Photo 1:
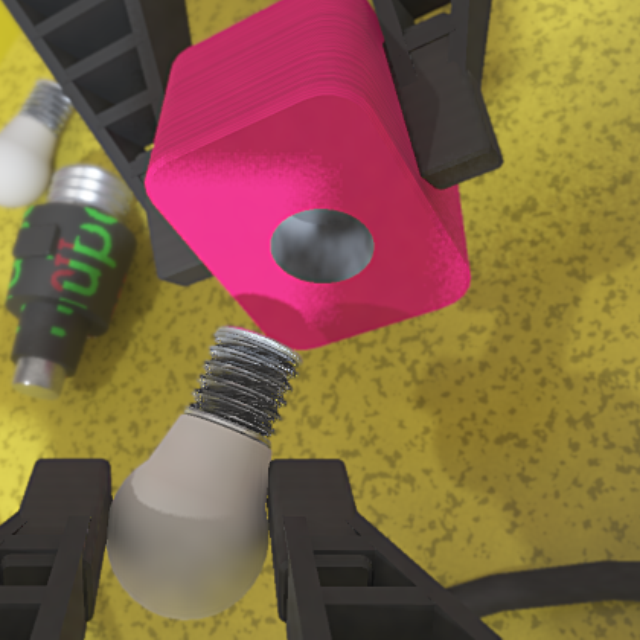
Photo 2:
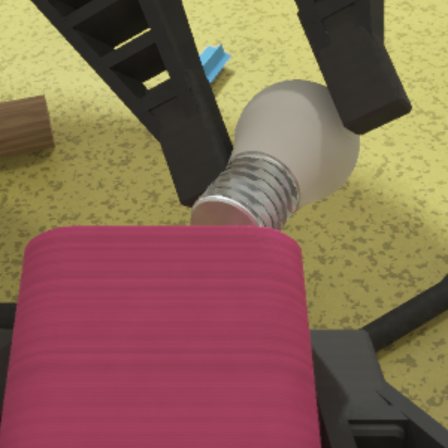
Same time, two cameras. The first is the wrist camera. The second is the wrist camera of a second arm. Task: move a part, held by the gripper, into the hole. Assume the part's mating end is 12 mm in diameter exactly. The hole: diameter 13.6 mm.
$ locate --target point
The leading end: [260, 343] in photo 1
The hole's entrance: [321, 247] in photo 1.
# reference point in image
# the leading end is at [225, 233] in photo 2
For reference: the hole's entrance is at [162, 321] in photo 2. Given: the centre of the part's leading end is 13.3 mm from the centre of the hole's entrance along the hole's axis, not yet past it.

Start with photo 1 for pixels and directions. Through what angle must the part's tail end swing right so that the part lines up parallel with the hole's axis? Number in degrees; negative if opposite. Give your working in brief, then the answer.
Leading end at [260, 343]
30 mm back along its center line: [170, 576]
If it were straight, that would be at [242, 565]
The difference has a component of 80.1 px left
At about 9.05 px/mm, that's 80.1 / 9.05 = 8.9 mm
Its tail end leans asin(8.9 / 30) = 17° that way, so its leading end points right
Final answer: 17

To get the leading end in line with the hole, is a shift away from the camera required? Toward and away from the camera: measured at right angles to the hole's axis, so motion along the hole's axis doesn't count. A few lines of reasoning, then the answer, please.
Photo 1: leading end at [260, 343], hole at [321, 247]
Photo 2: leading end at [225, 233], hole at [162, 321]
Let g be the gap along the axis, d the offset away from photo 1's camera, and s the offset to the right in photo 1
s ≈ -7.1 mm
In photo 1 it looks 12.2 mm out along the axis: 0.69 g + 0.72 d + 0.03 s = 12.2
In photo 2 it looks 11.8 mm out along the axis: 0.88 g - 0.4 d - 0.26 s = 11.8
Solving: g = 13.3 mm, d = 4.5 mm
Final answer: no

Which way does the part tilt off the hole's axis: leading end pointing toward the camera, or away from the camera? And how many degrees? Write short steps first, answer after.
If it were straight, the part would be seen about 50° from end-on
It's seen about 78° from end-on
Its tail end leans 78 - 50 = 28° away from the camera, so its leading end points toward the camera
Final answer: toward, 28°

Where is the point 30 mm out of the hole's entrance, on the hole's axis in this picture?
[316, 437]

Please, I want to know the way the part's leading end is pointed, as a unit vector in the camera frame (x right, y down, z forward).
[0.37, -0.90, 0.25]

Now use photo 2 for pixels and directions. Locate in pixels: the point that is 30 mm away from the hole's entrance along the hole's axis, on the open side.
[165, 138]

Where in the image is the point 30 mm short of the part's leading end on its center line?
[309, 124]

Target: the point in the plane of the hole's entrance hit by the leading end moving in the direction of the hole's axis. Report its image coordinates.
[228, 322]

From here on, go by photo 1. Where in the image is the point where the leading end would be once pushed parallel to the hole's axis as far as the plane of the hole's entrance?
[267, 269]

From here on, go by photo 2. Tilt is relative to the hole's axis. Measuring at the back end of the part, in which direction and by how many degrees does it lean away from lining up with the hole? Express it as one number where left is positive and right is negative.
-29°

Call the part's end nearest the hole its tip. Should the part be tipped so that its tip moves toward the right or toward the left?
Its tip should move toward the right.

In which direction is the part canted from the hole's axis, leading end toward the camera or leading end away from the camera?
toward

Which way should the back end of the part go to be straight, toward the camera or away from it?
Toward the camera, by 15°.
